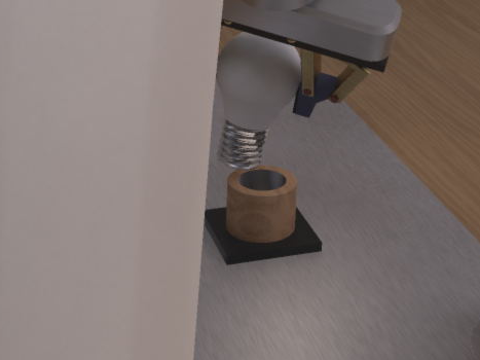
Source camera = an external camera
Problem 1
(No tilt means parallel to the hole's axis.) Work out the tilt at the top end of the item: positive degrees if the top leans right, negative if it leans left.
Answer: +11°
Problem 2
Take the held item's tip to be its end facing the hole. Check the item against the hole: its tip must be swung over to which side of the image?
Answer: Right
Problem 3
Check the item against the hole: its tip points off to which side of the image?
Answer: Left
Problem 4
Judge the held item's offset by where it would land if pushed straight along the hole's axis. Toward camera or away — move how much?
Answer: 2.4 mm toward the camera.
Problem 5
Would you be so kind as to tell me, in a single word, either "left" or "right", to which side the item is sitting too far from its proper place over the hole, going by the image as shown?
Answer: left
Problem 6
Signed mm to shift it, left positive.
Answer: -14.1 mm
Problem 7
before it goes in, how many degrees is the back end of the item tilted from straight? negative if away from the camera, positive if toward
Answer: +2°
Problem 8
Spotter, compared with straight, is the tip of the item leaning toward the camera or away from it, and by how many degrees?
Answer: Away from the camera, 2°
